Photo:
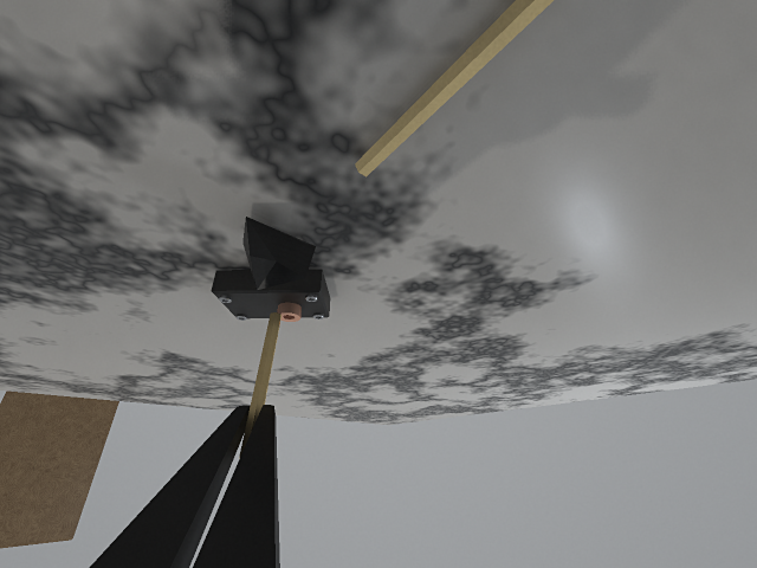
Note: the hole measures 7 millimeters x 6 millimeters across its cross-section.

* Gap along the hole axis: 0.001 m
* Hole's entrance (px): [288, 317]
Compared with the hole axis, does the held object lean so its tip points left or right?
Right
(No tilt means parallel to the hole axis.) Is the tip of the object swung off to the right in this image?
Yes.
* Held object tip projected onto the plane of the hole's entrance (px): [276, 313]
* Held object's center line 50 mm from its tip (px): [256, 410]
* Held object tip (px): [276, 315]
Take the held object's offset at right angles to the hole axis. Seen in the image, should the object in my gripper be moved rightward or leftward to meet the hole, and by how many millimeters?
Rightward, 7 mm
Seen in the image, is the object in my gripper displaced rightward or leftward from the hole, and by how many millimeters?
Leftward, 7 mm
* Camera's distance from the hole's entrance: 18.9 cm
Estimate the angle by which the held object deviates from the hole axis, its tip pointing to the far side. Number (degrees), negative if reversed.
10
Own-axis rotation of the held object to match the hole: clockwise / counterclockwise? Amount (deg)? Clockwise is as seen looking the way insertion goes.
Unclear from this view: somewhere between 14 deg clockwise and 31 deg counterclockwise. A closer look or another angle would help.
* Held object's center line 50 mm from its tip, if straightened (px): [261, 415]
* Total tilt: 11 deg
